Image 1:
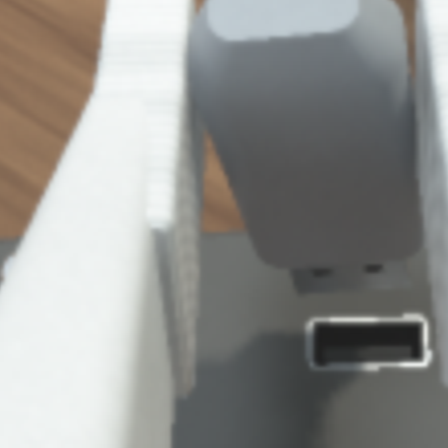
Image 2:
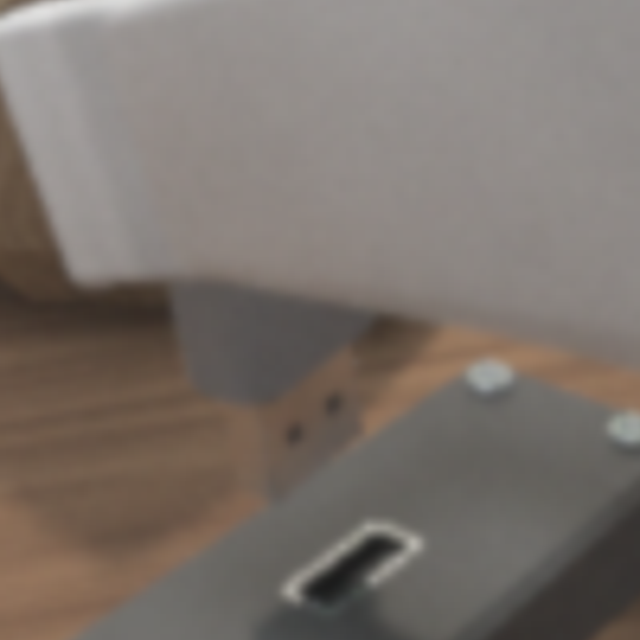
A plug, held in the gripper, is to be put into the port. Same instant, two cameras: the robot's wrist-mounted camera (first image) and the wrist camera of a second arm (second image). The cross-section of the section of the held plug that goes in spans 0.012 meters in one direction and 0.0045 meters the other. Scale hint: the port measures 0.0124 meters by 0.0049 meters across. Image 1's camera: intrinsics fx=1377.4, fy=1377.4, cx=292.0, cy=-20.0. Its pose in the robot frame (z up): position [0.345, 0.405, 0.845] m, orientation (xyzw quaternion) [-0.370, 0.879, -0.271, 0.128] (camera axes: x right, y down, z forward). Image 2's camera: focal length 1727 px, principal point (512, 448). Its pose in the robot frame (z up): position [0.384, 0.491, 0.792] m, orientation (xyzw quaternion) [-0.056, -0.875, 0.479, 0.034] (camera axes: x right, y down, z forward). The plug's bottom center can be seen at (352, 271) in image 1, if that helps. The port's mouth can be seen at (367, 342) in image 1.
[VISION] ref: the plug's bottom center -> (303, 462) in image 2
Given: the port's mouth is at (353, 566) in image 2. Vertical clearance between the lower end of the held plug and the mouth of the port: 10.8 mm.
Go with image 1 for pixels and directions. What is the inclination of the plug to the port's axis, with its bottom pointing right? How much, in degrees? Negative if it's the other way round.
6
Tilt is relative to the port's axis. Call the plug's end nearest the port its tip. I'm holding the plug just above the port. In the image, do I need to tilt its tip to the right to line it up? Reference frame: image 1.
No
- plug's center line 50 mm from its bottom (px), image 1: (285, 12)
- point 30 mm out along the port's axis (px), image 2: (337, 271)
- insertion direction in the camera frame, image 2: [-0.01, 0.84, 0.54]
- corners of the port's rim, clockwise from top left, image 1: (310, 322), (422, 319), (426, 362), (312, 366)
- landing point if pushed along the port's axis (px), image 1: (351, 310)
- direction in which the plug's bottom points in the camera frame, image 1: [0.14, 0.57, 0.81]
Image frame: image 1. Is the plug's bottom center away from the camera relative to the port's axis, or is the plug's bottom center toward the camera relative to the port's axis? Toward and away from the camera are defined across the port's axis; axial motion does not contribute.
away
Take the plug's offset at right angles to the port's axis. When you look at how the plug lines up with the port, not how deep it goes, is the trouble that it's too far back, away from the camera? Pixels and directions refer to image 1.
Yes
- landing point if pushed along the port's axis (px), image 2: (310, 561)
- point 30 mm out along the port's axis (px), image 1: (374, 226)
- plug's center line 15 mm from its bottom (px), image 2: (279, 320)
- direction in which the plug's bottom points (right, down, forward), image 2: [0.06, 0.79, 0.61]
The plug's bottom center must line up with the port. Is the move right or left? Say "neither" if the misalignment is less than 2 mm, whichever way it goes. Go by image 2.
right
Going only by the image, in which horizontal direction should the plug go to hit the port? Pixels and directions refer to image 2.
Rightward
